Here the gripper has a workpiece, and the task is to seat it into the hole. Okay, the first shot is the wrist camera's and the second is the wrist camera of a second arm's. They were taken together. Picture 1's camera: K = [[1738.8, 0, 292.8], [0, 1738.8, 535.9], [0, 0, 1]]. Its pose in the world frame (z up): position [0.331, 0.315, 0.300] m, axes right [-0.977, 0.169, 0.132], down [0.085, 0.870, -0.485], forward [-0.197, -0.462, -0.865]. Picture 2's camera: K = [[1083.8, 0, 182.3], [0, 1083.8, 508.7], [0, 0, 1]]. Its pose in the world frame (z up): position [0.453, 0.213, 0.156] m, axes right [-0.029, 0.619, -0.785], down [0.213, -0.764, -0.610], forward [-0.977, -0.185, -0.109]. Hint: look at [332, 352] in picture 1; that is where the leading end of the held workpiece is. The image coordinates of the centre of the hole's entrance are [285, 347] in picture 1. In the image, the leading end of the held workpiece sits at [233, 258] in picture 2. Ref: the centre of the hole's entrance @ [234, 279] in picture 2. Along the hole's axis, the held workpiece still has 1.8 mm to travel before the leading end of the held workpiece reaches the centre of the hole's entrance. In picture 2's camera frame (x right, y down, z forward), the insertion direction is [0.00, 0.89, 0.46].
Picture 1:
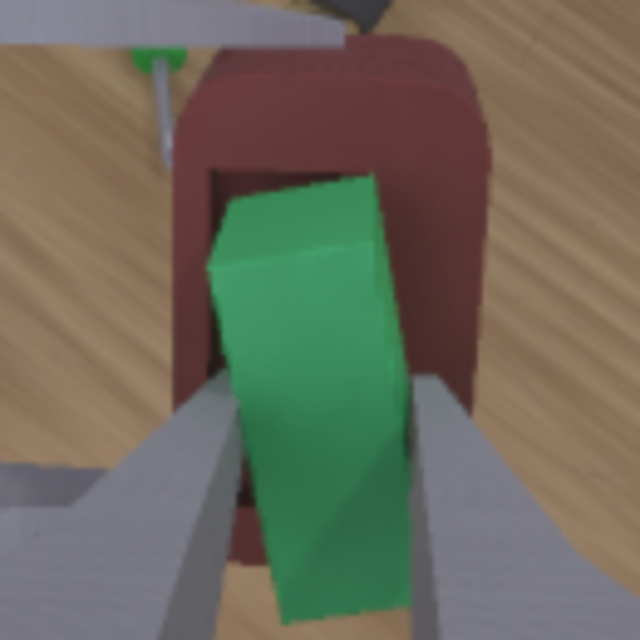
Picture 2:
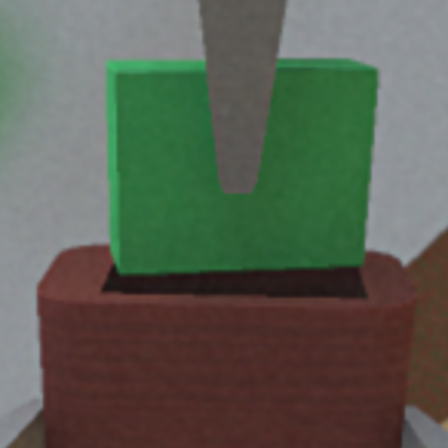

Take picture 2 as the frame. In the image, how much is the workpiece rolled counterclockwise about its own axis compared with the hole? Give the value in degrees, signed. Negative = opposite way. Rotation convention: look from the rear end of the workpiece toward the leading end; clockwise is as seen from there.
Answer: 12
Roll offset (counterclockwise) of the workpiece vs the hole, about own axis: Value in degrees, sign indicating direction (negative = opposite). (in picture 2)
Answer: 12
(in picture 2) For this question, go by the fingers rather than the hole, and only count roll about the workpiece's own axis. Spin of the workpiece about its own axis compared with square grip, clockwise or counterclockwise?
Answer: counterclockwise
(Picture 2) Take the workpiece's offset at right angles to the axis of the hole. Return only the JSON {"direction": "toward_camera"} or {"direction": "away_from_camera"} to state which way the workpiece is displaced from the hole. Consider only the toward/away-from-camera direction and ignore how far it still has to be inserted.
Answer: {"direction": "away_from_camera"}
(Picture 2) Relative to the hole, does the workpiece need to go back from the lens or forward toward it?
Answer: Forward toward the lens, 5 mm.
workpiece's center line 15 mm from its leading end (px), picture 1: [328, 400]
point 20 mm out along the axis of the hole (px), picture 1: [274, 412]
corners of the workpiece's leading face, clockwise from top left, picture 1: [231, 198], [374, 174], [427, 495], [294, 515]
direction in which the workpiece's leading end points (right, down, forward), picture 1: [0.05, -0.40, 0.91]
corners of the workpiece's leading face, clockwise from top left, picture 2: [110, 250], [335, 243], [363, 267], [119, 276]
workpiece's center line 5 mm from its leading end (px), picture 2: [234, 224]
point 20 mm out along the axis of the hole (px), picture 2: [238, 133]
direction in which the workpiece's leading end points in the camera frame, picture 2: [0.00, 0.89, 0.46]
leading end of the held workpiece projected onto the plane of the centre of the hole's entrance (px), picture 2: [233, 270]
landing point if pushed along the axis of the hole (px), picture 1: [332, 347]
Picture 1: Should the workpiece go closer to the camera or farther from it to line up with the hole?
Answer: Farther
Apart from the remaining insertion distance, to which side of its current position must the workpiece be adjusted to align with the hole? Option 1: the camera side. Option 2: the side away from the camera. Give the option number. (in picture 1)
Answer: 2
